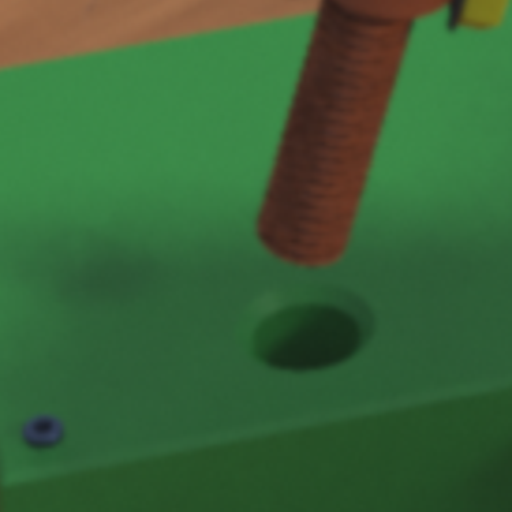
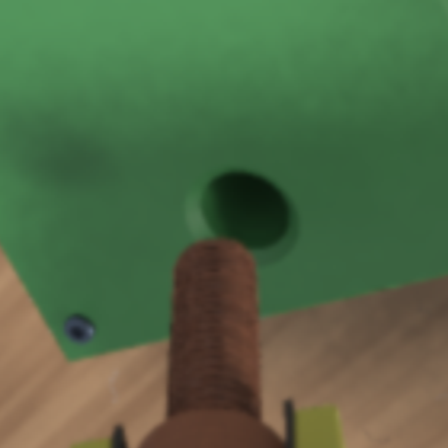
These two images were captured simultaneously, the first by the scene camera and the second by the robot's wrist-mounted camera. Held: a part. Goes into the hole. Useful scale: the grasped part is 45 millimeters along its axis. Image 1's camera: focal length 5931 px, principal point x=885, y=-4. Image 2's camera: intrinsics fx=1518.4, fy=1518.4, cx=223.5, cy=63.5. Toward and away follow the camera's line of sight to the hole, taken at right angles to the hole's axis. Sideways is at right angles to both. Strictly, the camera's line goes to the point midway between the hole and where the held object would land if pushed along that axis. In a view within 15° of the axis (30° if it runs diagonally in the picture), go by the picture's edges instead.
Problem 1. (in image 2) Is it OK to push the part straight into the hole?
Not yet. Tilt the part's back end 14° left and 9° to the far side, pivoting on its tip. Then push it straight in.

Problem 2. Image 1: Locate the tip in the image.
x=300, y=237

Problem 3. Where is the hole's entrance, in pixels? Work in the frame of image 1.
x=305, y=326

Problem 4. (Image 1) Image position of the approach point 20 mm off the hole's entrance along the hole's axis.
x=293, y=175

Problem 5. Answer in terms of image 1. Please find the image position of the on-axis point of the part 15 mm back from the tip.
x=333, y=125

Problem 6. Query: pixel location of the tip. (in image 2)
x=215, y=272

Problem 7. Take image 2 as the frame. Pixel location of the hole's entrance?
x=241, y=218

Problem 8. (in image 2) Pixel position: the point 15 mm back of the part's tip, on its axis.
x=214, y=349

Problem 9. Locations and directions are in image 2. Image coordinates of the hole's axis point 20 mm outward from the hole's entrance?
x=192, y=316

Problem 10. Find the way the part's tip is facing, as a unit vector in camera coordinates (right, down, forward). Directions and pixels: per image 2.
[0.00, -0.42, 0.91]

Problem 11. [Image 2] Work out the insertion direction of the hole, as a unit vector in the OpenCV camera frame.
[0.28, -0.46, 0.84]

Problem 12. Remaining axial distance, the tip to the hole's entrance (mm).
11.7 mm

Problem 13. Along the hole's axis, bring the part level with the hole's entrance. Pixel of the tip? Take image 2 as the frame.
x=242, y=217

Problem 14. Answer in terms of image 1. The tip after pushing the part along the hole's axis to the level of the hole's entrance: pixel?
x=307, y=325

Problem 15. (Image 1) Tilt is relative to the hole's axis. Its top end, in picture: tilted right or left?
right

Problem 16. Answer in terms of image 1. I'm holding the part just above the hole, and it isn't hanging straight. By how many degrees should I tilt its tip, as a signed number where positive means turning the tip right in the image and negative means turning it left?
17°
